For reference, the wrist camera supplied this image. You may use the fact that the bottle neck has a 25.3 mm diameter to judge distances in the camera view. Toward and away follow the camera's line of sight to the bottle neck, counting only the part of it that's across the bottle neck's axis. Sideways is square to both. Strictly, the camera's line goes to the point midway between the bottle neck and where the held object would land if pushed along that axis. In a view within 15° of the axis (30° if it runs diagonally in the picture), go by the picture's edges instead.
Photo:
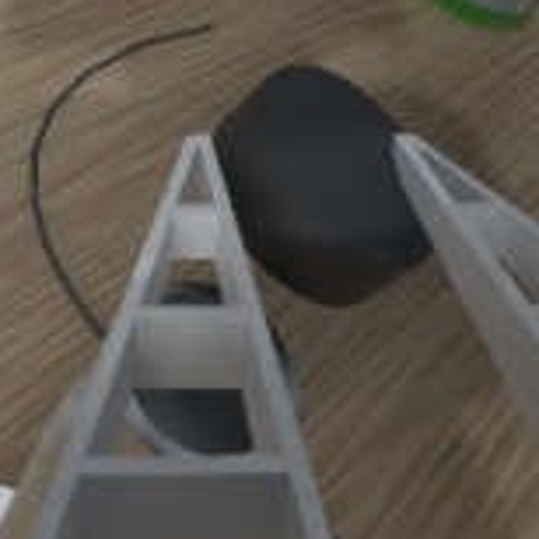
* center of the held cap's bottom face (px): (297, 201)
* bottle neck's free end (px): (205, 370)
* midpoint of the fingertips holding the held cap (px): (300, 150)
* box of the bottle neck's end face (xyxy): [111, 280, 298, 473]
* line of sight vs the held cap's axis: 52°
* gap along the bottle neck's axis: 5 mm
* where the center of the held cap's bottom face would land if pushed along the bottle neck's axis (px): (283, 223)
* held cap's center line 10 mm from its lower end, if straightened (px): (325, 157)
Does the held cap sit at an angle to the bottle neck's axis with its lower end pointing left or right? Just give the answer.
left
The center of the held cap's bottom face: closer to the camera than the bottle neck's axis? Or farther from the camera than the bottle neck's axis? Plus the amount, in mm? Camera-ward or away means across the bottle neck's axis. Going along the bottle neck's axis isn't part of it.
27 mm farther
